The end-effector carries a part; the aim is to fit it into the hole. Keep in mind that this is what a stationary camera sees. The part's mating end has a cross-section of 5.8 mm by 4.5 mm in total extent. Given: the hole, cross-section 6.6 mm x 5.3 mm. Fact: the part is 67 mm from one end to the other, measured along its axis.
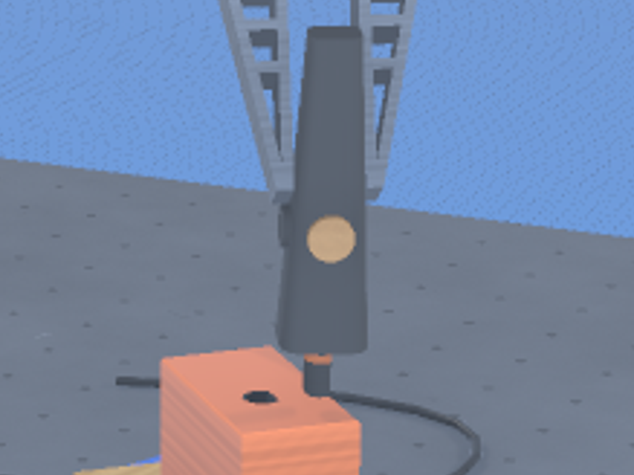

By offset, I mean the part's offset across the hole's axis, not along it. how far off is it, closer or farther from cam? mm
closer, 4.7 mm

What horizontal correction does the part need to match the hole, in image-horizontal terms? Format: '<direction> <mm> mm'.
left 9.9 mm

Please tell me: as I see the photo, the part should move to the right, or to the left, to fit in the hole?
To the left
